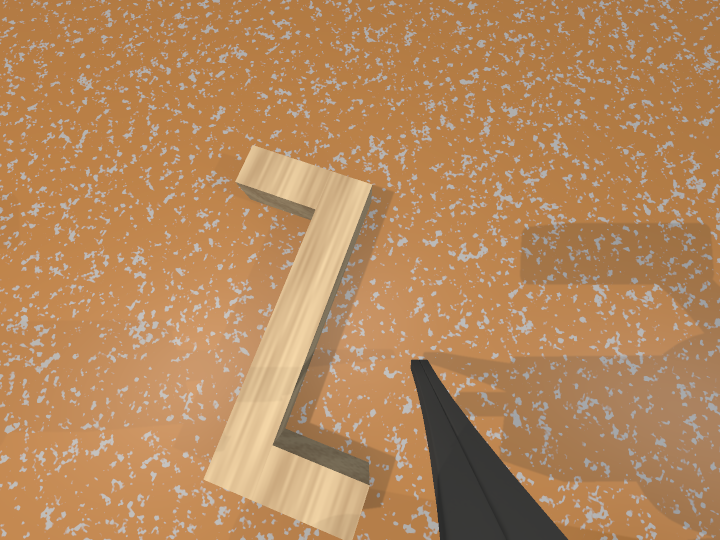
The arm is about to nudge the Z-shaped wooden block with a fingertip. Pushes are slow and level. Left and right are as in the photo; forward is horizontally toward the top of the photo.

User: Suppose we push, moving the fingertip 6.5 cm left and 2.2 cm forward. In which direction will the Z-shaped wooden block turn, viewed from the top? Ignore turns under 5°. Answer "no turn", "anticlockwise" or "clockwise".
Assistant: no turn

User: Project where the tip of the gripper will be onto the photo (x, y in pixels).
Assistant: (282, 314)

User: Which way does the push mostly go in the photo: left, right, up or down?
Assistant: left

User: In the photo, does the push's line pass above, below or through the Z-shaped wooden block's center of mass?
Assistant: Through it
